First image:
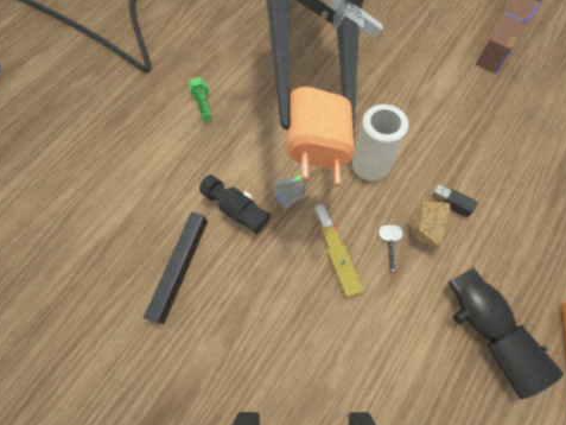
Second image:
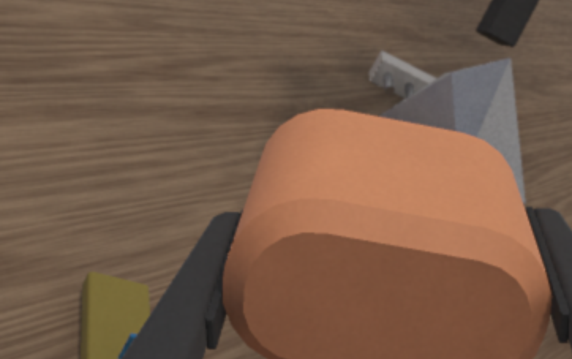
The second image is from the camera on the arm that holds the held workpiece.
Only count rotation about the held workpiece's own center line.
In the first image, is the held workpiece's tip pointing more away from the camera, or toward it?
toward
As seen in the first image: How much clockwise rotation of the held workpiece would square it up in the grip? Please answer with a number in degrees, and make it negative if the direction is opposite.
12
